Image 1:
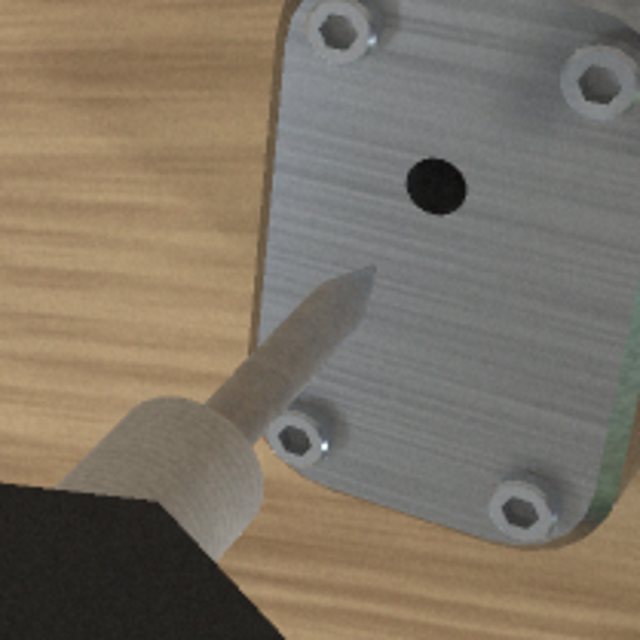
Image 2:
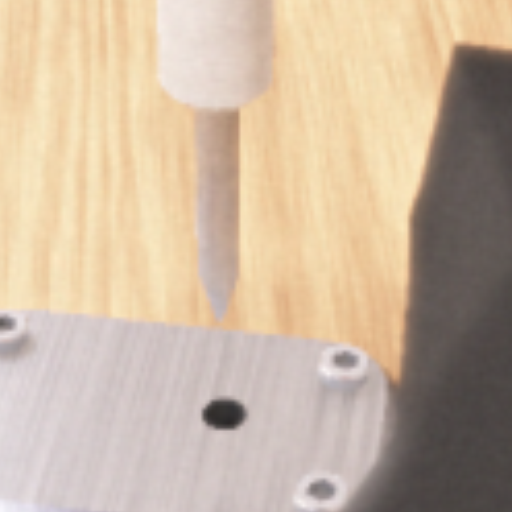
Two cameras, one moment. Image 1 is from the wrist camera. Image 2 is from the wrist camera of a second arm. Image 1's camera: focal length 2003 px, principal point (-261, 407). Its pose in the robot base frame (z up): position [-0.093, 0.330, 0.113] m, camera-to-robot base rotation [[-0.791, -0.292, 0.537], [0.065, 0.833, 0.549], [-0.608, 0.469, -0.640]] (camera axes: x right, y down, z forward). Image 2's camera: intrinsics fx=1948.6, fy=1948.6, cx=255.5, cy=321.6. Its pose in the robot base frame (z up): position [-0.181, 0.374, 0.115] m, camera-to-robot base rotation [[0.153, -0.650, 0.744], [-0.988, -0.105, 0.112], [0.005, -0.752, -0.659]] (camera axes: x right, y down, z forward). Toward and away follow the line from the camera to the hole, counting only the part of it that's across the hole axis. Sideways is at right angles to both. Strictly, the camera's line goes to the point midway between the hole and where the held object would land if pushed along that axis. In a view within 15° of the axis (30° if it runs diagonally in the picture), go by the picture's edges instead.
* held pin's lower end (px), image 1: (373, 268)
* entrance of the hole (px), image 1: (436, 186)
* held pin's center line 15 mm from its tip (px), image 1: (271, 377)
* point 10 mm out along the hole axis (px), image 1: (376, 248)
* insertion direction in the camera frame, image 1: [0.61, -0.47, 0.64]
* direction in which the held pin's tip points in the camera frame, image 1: [0.60, -0.47, 0.64]
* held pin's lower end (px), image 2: (219, 319)
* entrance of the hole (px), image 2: (224, 414)
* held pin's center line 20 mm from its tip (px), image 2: (217, 134)
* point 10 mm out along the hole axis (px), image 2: (223, 333)
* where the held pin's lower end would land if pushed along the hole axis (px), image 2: (220, 419)
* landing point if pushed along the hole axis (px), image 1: (445, 192)
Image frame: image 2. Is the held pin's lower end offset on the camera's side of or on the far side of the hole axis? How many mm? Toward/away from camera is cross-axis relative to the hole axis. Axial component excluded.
1 mm to the camera's side
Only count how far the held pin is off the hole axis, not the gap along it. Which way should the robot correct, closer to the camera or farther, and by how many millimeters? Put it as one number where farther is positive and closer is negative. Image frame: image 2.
+1 mm
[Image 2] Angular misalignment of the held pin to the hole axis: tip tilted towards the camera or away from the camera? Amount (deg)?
0 deg
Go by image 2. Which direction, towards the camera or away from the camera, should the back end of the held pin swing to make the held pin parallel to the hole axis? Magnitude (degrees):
0 deg
